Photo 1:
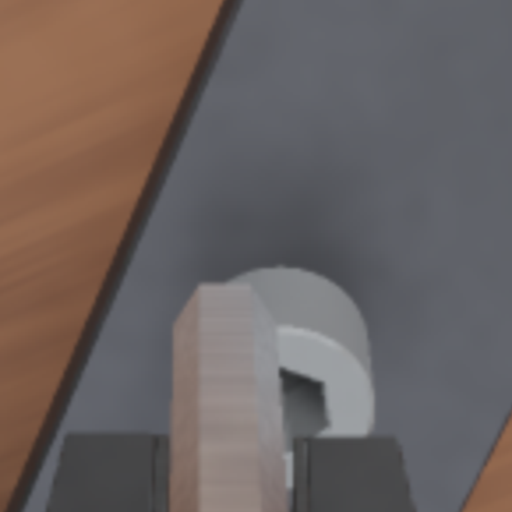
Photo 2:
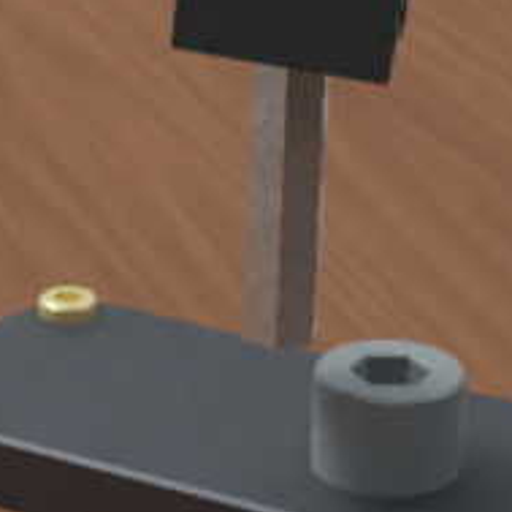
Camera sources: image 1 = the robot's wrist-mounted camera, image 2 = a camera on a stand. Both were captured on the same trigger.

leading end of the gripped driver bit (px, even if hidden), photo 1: (225, 321)
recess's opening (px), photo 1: (281, 412)
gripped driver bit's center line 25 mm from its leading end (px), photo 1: (228, 503)
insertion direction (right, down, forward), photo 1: [0.02, -0.33, 0.94]
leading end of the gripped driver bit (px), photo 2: (279, 338)
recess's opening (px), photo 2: (390, 368)
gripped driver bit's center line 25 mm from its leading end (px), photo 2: (290, 100)
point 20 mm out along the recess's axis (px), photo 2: (400, 185)
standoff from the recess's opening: 5 mm
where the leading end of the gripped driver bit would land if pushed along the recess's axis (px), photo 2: (278, 379)
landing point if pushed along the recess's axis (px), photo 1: (225, 293)
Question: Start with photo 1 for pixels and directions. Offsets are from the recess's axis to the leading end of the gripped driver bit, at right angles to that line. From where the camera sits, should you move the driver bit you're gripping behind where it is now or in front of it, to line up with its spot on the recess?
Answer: Behind
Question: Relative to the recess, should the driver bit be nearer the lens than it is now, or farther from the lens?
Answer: Farther
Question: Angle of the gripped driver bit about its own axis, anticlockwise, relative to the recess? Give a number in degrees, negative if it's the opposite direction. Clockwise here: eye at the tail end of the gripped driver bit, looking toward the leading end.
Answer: 21.5
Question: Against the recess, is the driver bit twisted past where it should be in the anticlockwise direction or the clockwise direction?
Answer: anticlockwise
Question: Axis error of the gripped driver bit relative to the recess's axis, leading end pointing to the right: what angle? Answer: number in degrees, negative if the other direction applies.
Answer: -0.9
